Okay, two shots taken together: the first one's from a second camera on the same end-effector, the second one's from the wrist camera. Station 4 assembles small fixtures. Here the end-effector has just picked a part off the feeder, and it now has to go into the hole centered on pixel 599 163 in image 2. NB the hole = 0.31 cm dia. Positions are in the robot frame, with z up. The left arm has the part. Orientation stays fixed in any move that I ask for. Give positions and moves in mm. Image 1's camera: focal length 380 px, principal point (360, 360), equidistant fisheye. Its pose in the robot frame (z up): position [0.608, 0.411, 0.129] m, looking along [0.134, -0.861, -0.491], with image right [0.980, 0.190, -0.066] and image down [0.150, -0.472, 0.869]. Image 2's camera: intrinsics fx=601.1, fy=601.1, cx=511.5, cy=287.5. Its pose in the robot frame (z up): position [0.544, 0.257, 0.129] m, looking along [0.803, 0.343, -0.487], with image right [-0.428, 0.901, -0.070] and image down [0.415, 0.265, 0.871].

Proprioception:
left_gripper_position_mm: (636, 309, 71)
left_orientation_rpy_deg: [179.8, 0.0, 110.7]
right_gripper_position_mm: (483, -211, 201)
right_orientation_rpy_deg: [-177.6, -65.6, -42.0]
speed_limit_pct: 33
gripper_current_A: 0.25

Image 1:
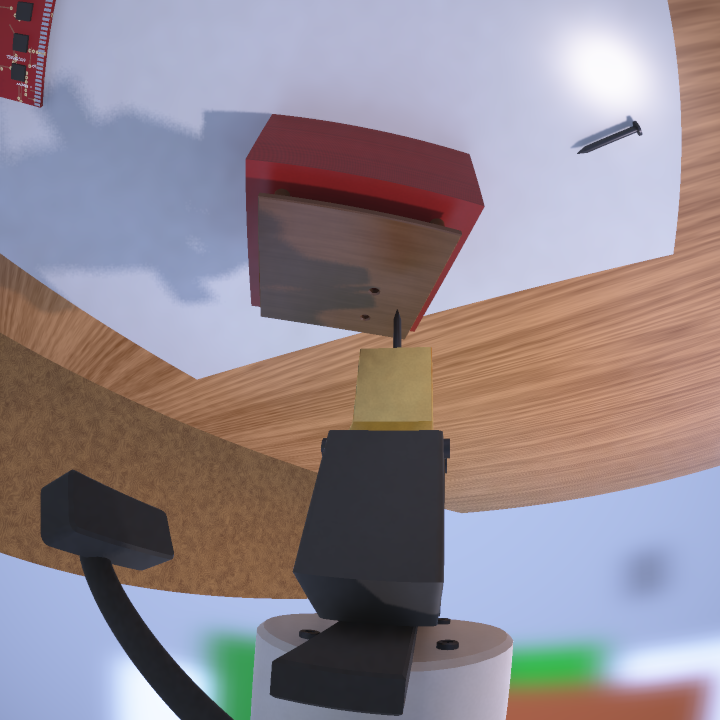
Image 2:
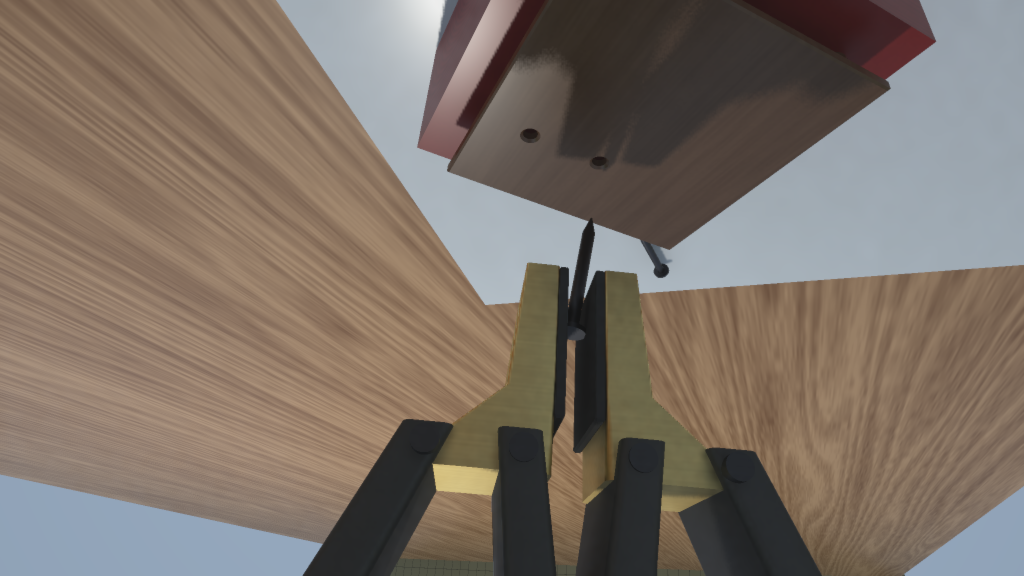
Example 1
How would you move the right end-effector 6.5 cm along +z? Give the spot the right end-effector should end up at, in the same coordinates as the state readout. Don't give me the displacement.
(483, -211, 266)

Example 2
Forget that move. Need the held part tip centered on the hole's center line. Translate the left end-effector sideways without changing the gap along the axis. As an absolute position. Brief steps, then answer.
Now at (636, 309, 71)
Move by (-8, -3, 0)
x: 636 - 8 = 628
y: 309 - 3 = 306
z: 71 + 0 = 71
Answer: (628, 306, 71)
